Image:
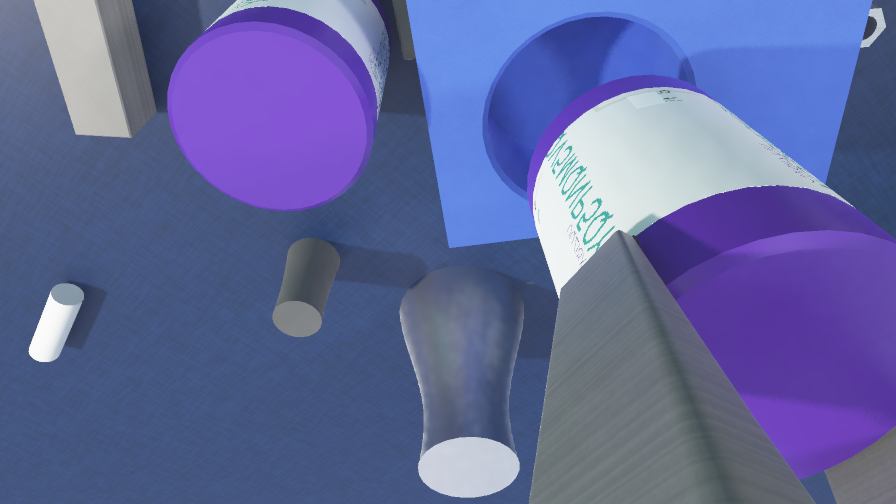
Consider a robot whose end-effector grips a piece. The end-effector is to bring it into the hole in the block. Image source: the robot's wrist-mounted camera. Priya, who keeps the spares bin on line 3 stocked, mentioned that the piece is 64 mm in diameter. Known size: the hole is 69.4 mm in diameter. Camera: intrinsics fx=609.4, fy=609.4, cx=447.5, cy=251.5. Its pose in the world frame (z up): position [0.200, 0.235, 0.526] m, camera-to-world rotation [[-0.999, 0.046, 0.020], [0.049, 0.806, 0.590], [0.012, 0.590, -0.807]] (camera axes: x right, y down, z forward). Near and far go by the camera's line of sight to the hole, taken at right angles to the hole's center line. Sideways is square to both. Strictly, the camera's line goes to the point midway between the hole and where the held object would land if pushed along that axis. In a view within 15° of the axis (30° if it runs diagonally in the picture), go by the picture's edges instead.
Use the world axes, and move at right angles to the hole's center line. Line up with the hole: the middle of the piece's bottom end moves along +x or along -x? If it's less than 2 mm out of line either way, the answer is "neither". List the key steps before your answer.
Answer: Move right ≈ -3.7 mm, along [-0.88, -0.47, 0.00]
Move to the far side ≈ -8.3 mm, along [-0.47, 0.88, 0.00]
x: -3.7 × -0.88 + -8.3 × -0.47 = 7.2 mm
So: +x
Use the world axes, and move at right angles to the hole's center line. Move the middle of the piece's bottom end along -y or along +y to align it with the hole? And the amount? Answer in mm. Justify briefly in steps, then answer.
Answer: Move right ≈ -3.7 mm, along [-0.88, -0.47, 0.00]
Move to the far side ≈ -8.3 mm, along [-0.47, 0.88, 0.00]
y: -3.7 × -0.47 + -8.3 × 0.88 = -5.6 mm
So: -y, 5.6 mm
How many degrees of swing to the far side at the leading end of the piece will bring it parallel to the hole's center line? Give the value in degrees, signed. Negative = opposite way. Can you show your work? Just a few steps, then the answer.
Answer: Leading end at (628, 175)
50 mm back along its center line: (687, 261)
If it were straight, that would be at (678, 274)
The difference has a component of 8.0 px to the near side
At about 3.05 px/mm, that's 8.0 / 3.05 = 2.6 mm
Its tail end leans asin(2.6 / 50) = 3° that way, so its leading end points to the far side
So: -3
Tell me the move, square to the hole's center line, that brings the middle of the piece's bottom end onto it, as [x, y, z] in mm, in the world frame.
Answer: [7.2, -5.5, 0.0]
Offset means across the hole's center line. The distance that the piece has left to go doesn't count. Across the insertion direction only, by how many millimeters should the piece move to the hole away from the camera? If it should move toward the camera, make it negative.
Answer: -8.3 mm
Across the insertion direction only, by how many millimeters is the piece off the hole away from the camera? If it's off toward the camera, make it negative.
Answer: +8.3 mm
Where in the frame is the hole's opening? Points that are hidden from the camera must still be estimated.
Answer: (588, 122)
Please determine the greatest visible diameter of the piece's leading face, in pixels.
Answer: 201 px
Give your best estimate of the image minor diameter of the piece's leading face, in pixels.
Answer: 165 px
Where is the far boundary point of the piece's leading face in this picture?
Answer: (661, 244)
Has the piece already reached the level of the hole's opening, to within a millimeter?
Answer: no
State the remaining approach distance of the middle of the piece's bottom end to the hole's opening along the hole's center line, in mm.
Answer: 28.6 mm
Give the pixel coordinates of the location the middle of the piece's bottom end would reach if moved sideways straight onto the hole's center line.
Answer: (606, 160)
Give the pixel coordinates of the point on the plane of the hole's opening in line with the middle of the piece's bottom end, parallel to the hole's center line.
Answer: (607, 135)
